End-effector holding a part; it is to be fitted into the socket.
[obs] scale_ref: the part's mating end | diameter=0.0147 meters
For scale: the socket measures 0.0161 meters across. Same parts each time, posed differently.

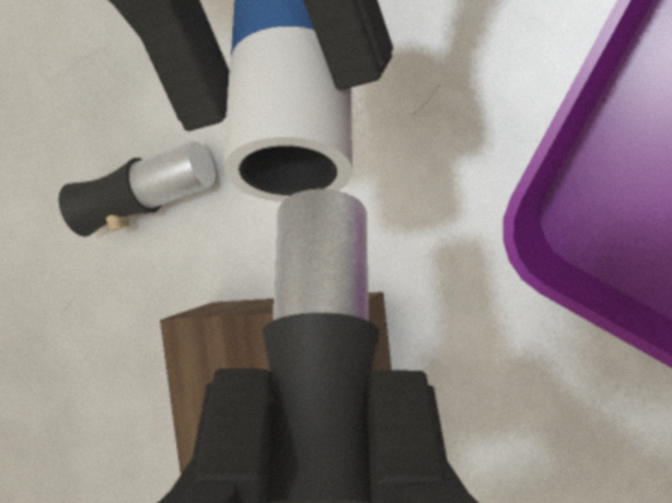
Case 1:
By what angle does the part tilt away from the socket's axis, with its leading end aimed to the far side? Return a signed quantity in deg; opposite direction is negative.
0
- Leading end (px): (322, 210)
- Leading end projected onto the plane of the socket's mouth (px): (322, 151)
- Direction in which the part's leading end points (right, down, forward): [0.00, -0.91, 0.41]

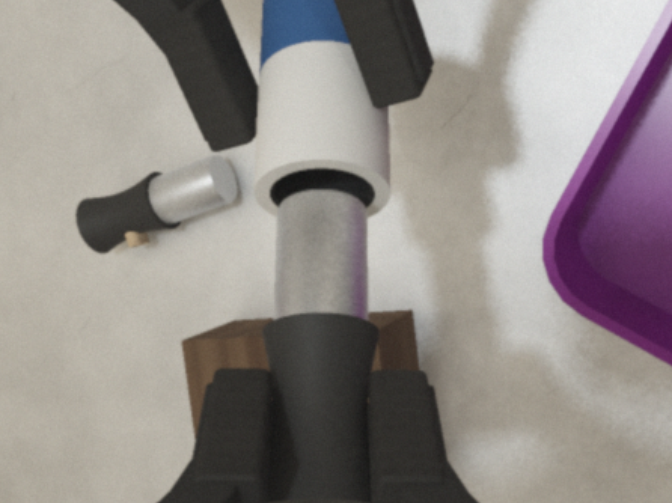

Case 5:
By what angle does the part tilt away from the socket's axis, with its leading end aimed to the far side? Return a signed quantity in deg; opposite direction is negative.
0
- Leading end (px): (322, 210)
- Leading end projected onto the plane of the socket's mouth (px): (322, 195)
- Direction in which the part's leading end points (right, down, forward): [0.00, -0.91, 0.41]

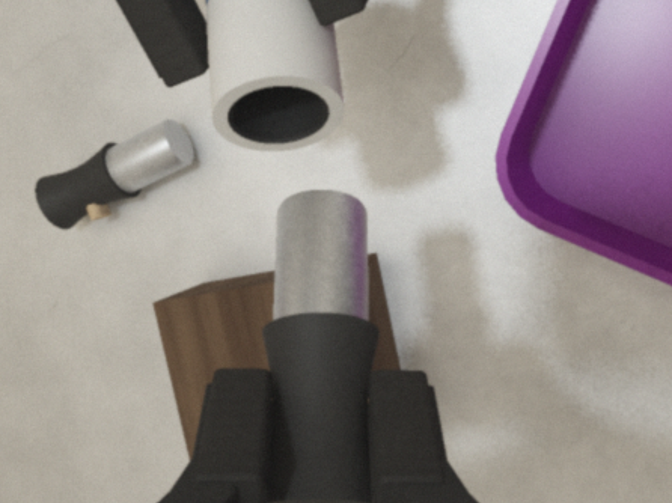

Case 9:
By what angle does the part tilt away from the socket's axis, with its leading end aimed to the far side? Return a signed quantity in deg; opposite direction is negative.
0
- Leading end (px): (322, 210)
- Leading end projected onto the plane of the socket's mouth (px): (312, 118)
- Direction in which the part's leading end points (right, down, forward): [0.00, -0.91, 0.41]

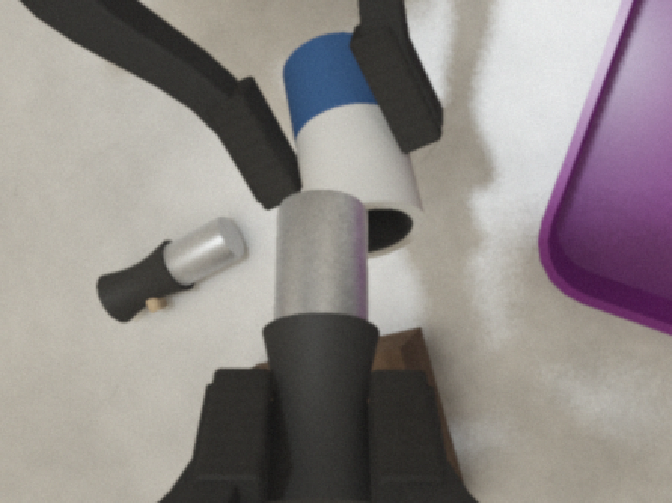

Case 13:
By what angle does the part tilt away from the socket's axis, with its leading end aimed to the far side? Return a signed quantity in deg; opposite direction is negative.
-2
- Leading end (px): (322, 210)
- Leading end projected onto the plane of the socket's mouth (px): (313, 163)
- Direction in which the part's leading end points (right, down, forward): [0.00, -0.91, 0.41]

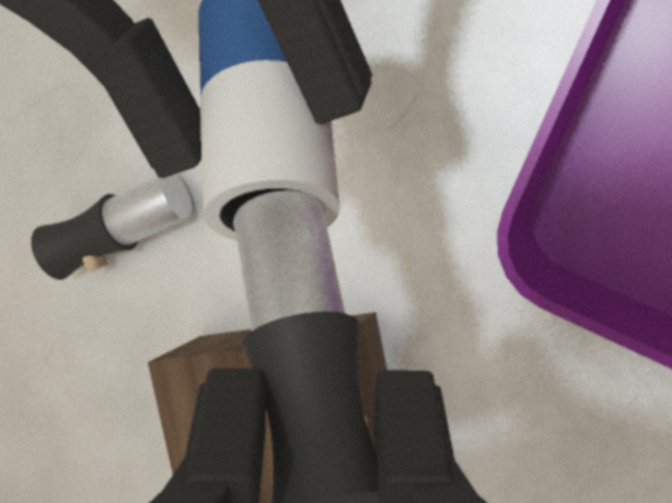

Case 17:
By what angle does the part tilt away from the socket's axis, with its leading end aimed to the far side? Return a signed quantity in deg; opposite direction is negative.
0
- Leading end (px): (278, 212)
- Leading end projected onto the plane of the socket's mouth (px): (277, 207)
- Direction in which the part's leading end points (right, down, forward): [-0.19, -0.90, 0.39]

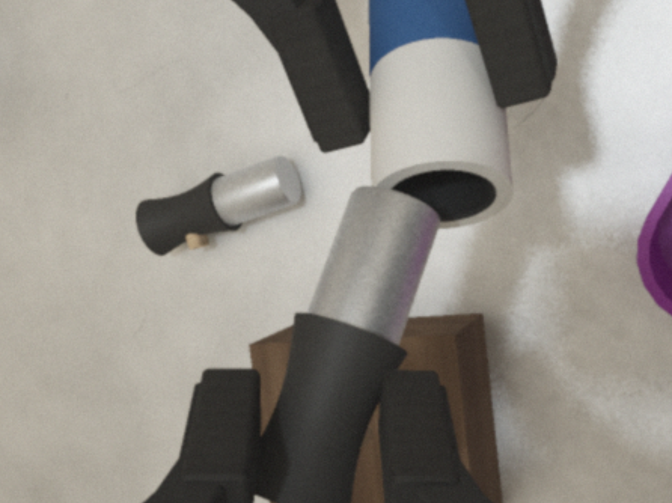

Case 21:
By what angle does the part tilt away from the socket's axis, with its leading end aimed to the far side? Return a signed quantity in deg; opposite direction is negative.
-10
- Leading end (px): (396, 205)
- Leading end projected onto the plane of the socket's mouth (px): (396, 189)
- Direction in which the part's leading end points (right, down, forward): [0.34, -0.92, 0.20]

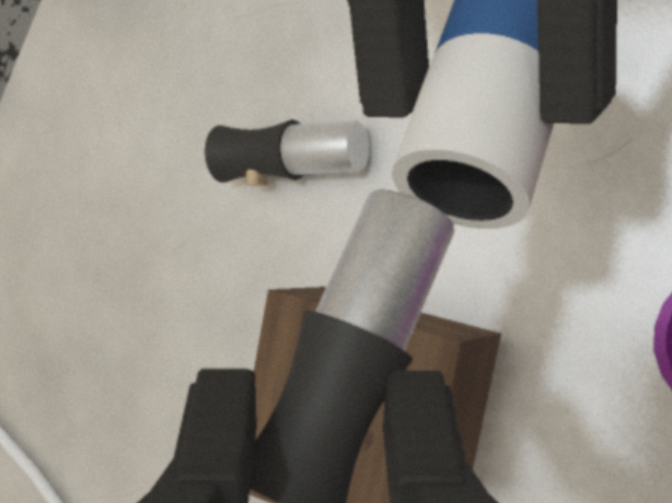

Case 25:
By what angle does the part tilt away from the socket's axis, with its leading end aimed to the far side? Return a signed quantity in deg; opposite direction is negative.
-11
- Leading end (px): (412, 211)
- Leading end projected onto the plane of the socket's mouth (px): (423, 177)
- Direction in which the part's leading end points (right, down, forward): [0.40, -0.89, 0.20]

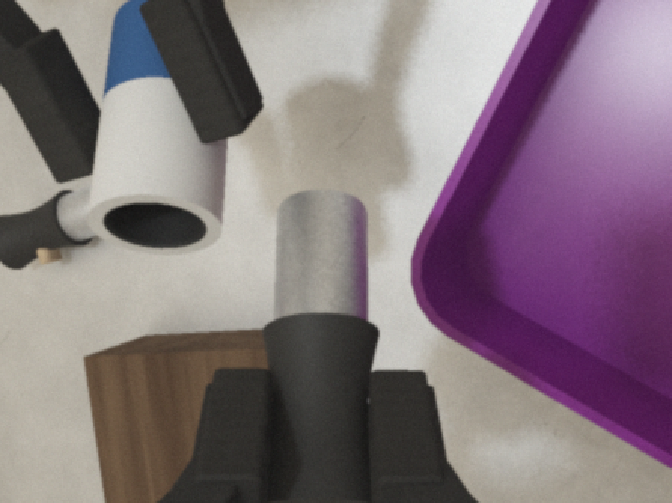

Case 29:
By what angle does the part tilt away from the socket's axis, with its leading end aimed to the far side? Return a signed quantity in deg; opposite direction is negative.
0
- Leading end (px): (322, 210)
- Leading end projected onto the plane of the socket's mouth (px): (322, 209)
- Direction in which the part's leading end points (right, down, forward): [0.00, -0.91, 0.41]
